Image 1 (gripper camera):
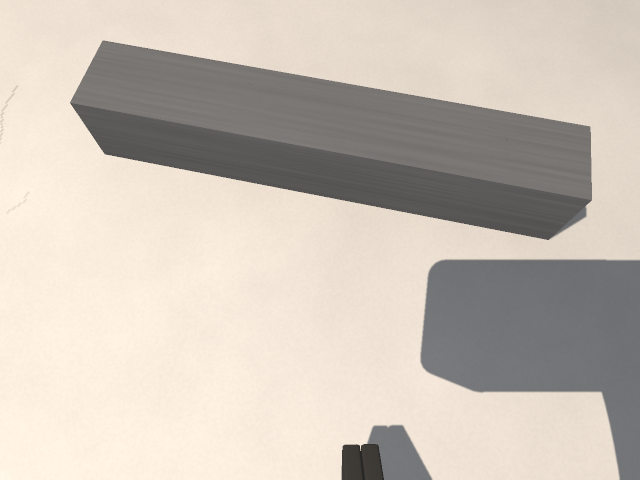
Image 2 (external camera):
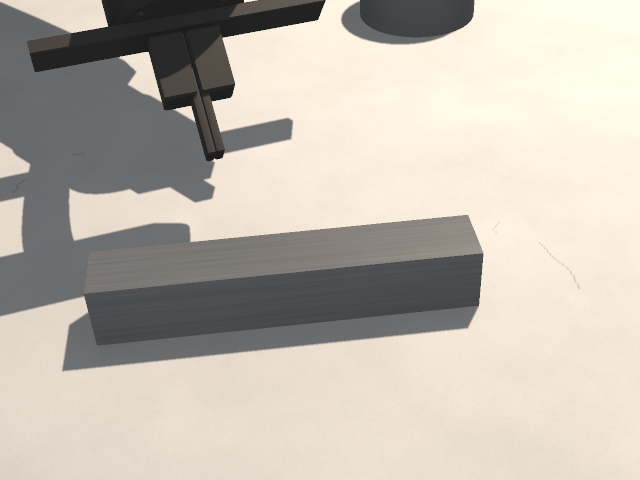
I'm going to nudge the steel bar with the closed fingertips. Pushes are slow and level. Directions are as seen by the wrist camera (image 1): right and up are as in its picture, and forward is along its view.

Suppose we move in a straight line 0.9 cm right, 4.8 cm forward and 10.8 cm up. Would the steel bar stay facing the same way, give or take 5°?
No

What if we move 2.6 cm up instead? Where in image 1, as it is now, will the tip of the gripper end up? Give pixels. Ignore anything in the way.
[359, 330]

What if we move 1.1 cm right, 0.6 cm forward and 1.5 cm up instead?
[408, 379]

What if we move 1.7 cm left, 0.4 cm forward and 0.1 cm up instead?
[278, 446]
